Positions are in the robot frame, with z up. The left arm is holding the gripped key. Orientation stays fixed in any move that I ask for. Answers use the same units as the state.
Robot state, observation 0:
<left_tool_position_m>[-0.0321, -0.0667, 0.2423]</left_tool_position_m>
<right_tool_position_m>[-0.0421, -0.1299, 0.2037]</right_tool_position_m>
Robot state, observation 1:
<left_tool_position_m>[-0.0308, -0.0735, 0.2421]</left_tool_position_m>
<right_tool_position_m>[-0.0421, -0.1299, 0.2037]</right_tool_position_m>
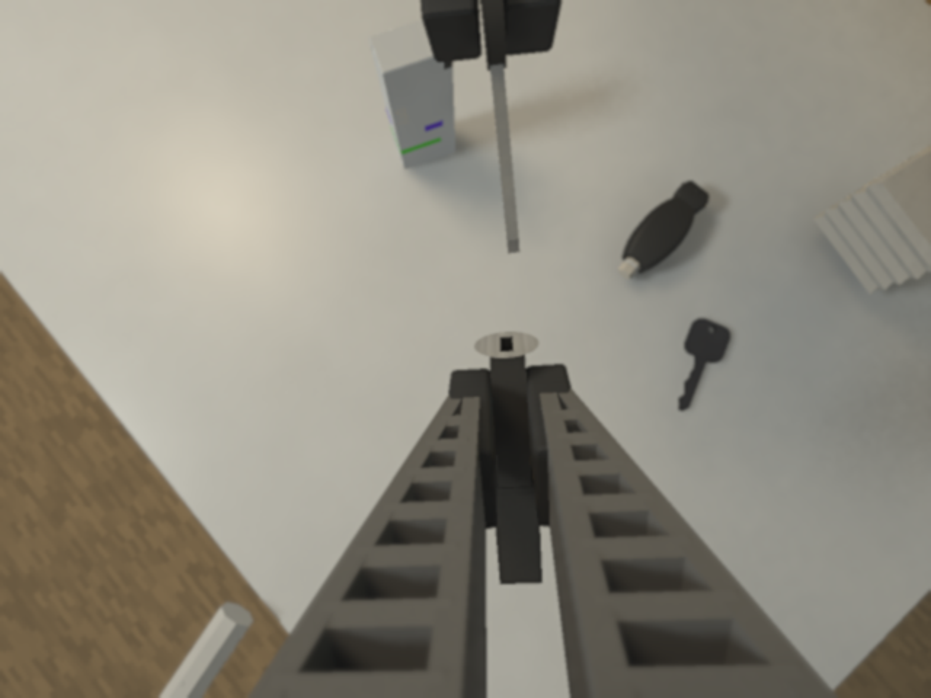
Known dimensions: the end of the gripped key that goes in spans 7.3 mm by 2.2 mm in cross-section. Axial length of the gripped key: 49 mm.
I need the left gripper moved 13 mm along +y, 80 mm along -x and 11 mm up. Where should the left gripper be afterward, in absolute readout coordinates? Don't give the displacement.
[-0.1108, -0.0605, 0.2531]
